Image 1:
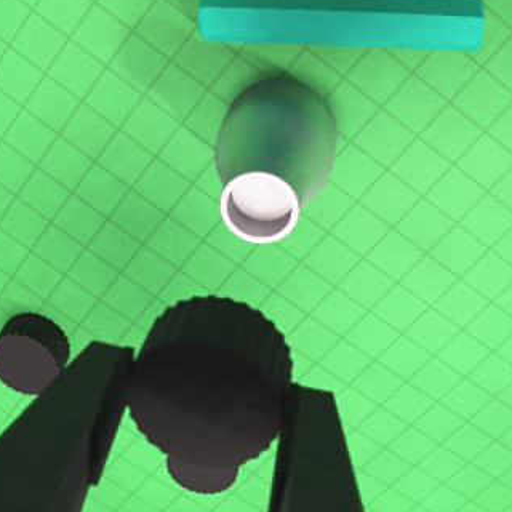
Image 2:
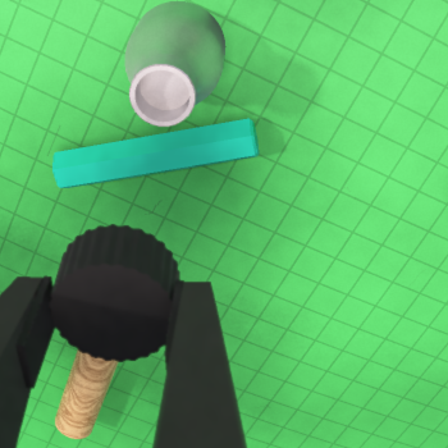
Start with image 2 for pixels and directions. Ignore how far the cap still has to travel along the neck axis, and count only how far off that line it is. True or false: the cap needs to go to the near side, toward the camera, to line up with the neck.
True
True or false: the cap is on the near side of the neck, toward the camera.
False
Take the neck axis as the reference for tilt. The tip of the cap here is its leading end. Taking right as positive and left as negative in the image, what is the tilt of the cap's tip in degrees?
-3.2°
